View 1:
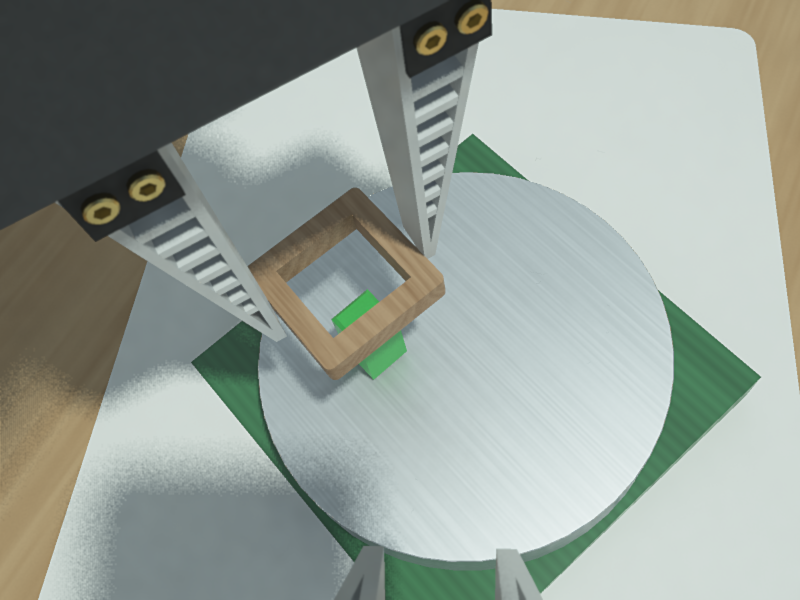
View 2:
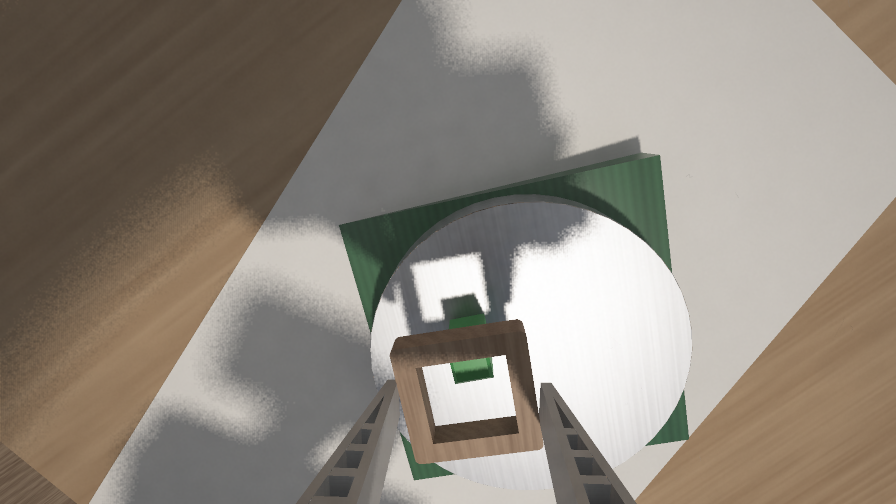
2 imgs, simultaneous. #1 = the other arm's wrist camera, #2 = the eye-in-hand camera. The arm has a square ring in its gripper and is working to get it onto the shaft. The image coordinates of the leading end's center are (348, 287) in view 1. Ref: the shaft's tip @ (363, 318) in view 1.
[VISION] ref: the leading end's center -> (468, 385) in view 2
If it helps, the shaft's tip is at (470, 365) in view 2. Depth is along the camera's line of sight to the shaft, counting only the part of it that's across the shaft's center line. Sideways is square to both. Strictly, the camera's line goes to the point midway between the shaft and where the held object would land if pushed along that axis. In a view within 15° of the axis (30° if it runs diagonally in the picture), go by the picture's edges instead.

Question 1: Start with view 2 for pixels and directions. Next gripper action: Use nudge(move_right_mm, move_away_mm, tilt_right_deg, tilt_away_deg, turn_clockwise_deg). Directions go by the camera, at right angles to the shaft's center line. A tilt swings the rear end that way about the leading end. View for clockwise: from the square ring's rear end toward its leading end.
nudge(0.5, 2.6, 0, 0, -2)
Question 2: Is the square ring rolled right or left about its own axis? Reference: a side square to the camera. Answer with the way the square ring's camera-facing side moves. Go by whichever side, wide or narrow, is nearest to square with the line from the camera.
left
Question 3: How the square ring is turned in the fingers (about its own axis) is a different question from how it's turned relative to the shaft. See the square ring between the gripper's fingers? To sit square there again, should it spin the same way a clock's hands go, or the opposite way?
It should spin the same way as a clock's hands, by 10°.
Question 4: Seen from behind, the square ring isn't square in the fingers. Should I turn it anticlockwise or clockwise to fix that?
clockwise
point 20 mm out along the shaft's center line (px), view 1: (352, 288)
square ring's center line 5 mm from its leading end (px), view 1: (344, 279)
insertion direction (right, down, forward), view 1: [0.12, 0.41, 0.90]
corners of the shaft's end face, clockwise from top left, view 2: (450, 353), (483, 347), (490, 377), (457, 382)
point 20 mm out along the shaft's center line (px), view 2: (470, 399)
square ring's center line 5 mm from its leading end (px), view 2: (468, 394)
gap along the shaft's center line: 16.3 mm
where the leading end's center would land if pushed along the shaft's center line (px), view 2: (468, 358)
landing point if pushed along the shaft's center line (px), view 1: (357, 311)
